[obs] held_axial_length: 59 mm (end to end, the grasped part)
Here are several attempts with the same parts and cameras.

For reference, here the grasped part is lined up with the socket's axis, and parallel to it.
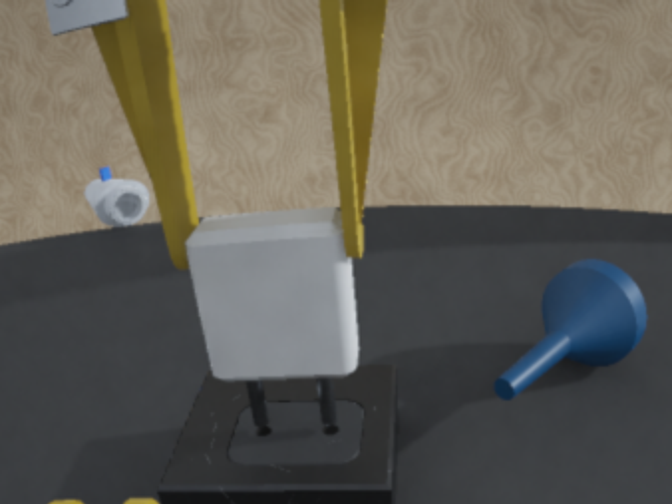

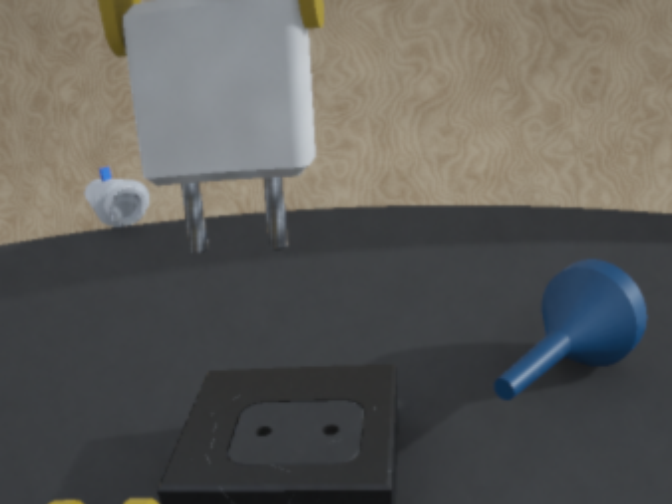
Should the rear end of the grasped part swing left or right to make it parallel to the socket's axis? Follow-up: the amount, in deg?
Left, 2.9°
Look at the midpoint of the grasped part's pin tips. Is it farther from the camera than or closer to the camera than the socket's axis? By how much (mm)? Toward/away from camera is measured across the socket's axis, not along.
Closer, 2.0 mm
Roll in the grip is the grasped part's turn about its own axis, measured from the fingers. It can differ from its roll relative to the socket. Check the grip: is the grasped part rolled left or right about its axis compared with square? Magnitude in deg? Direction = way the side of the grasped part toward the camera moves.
Right, 0.1°
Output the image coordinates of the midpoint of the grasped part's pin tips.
(238, 249)
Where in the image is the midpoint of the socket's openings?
(296, 430)
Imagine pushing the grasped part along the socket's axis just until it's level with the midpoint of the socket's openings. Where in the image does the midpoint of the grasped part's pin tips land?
(272, 439)
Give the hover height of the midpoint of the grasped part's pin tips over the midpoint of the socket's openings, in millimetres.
56.0 mm
